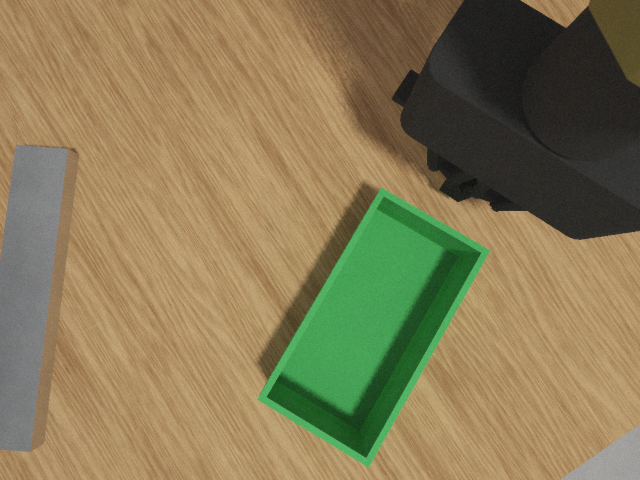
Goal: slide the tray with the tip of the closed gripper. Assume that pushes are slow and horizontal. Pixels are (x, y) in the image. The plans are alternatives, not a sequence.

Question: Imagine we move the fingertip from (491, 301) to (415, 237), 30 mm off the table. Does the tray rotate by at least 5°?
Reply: Yes.

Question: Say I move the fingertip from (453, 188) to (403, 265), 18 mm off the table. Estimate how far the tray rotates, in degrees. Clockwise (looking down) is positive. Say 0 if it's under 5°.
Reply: 0

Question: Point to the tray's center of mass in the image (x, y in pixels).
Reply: (369, 319)

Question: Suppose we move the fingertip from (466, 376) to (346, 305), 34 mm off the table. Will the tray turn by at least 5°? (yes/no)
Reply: no

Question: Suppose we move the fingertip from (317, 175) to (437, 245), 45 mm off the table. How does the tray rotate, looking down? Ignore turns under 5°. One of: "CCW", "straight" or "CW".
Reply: CW

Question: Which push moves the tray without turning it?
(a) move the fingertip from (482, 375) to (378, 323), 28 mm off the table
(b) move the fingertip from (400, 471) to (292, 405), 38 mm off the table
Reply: (a)
